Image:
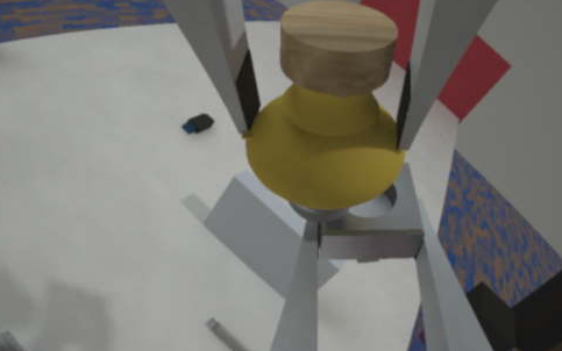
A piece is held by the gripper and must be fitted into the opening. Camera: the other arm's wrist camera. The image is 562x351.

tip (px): (319, 199)
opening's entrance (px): (365, 191)
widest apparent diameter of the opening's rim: 63 px
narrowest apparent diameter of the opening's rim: 48 px
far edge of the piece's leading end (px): (323, 177)
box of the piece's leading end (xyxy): [290, 177, 348, 222]
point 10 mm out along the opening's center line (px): (370, 171)
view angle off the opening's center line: 40 degrees
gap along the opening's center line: 6.2 mm
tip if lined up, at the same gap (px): (368, 179)
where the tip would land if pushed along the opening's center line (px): (318, 211)
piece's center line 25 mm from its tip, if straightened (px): (323, 138)

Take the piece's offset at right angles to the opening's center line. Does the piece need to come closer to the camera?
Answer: No.

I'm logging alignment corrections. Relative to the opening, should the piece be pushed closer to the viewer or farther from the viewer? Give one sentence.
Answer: It should be pushed farther from the viewer.

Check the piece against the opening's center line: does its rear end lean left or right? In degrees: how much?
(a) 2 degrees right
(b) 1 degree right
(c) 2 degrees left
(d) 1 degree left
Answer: a

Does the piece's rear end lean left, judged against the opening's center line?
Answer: no

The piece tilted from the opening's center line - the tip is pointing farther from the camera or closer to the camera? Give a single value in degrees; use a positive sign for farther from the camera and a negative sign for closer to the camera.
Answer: -1
